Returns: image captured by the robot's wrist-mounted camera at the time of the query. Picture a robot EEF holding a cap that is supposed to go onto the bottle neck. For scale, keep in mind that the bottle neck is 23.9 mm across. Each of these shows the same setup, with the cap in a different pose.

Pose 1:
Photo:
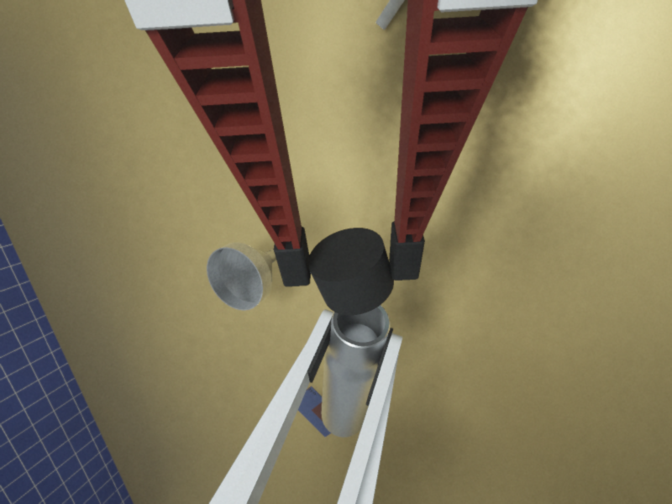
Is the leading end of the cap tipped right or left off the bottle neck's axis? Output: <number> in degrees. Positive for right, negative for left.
21

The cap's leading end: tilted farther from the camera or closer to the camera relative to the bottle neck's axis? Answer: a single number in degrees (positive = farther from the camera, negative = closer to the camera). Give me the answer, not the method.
-4

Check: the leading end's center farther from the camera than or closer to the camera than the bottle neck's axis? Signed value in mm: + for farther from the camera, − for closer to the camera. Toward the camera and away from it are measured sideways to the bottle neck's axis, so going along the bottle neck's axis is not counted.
4

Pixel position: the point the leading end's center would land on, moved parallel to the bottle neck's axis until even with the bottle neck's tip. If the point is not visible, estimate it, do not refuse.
(354, 311)

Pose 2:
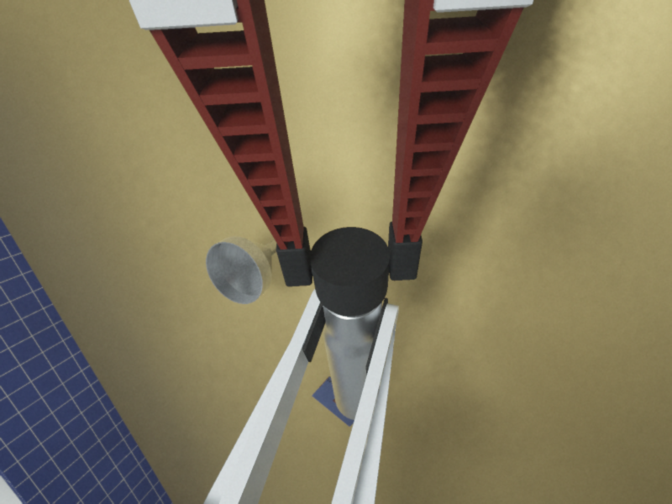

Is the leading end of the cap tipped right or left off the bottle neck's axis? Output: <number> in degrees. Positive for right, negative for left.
0

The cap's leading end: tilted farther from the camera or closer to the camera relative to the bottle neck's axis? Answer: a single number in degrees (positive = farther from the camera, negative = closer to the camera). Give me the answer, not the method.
0

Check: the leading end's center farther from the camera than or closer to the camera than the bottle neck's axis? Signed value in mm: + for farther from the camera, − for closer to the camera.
0

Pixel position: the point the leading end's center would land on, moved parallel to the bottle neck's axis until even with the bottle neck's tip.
(351, 292)

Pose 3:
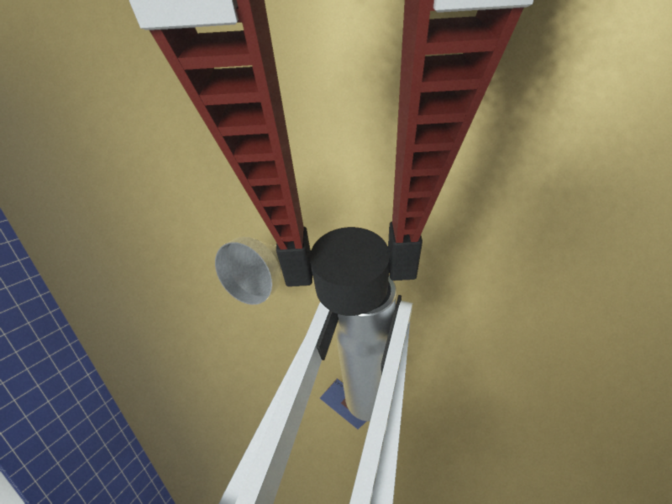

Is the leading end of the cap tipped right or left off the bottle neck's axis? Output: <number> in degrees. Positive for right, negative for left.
0

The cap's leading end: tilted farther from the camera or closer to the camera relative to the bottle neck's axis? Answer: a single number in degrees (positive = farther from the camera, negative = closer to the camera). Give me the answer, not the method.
0

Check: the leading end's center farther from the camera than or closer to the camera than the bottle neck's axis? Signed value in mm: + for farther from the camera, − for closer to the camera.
0

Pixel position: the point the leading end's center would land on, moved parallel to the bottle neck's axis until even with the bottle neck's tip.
(352, 290)

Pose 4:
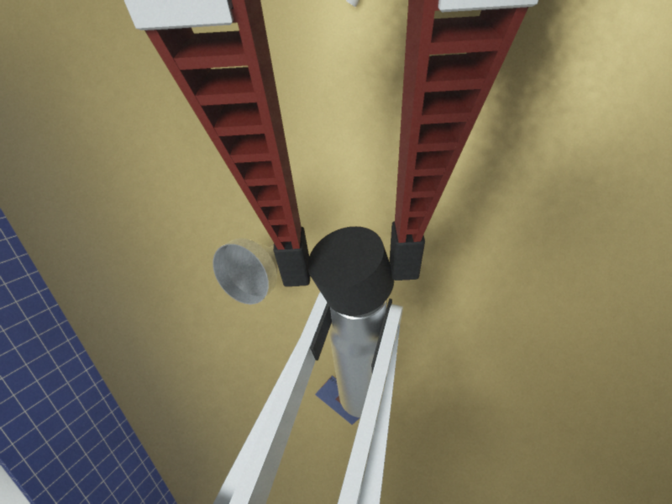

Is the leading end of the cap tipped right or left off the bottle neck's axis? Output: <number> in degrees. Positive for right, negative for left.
15

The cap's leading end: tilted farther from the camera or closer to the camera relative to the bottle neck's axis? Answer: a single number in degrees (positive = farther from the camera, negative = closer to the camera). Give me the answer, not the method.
1

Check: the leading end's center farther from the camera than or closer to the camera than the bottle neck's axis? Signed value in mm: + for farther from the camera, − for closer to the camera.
-3

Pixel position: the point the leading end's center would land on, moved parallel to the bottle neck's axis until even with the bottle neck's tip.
(359, 299)

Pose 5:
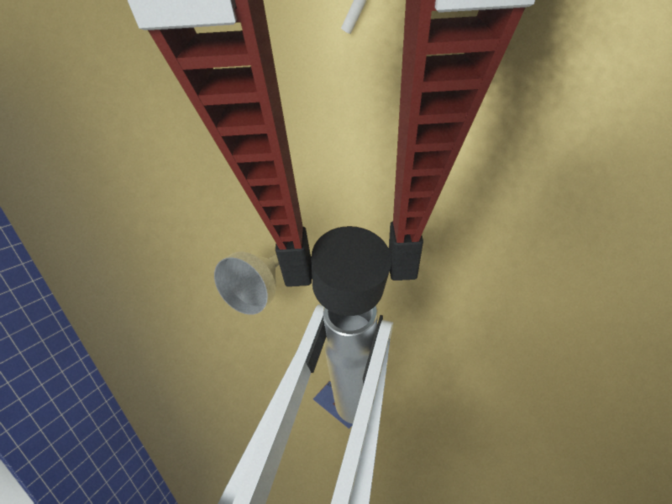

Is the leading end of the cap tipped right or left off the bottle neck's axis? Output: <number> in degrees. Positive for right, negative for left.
-6

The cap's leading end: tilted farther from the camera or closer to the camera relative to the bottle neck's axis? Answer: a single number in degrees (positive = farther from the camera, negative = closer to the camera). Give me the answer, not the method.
7

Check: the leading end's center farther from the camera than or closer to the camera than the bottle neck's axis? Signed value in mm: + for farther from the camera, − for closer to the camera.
-3

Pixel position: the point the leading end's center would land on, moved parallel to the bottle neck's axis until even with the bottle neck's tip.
(350, 315)

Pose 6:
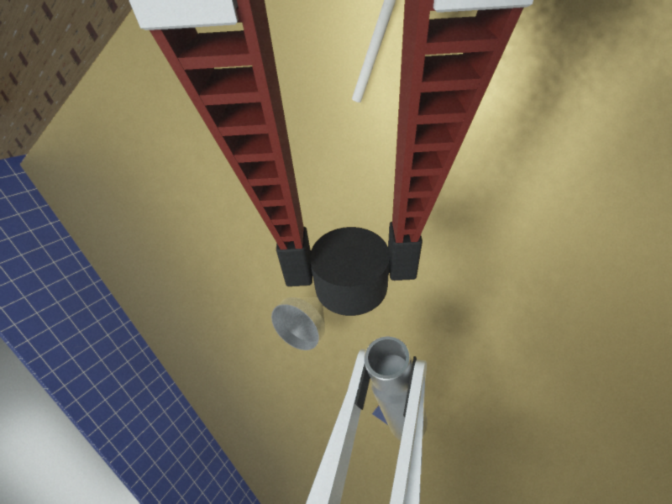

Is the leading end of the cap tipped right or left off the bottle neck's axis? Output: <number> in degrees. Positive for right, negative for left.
-10

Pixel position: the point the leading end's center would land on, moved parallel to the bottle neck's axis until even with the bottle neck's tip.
(378, 359)

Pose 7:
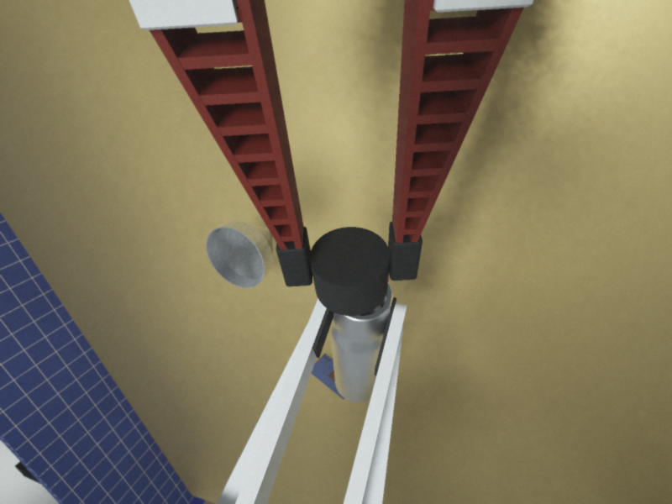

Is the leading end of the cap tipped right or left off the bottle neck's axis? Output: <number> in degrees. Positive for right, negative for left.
3

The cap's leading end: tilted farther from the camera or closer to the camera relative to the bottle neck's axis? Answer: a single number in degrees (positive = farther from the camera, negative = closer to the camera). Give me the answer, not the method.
-5

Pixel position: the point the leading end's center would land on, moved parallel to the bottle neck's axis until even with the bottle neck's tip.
(351, 292)

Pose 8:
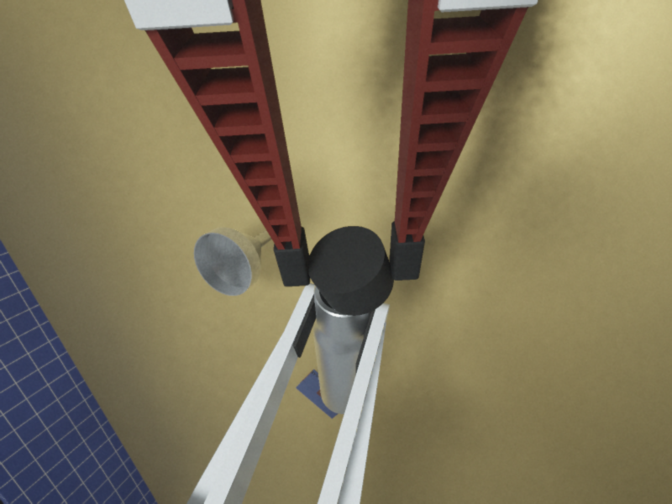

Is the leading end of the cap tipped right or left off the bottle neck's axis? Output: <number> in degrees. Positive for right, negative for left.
17

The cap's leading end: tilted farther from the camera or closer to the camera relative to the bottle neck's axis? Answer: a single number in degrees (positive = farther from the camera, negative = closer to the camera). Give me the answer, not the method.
7

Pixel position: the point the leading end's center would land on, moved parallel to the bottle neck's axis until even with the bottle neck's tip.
(357, 290)
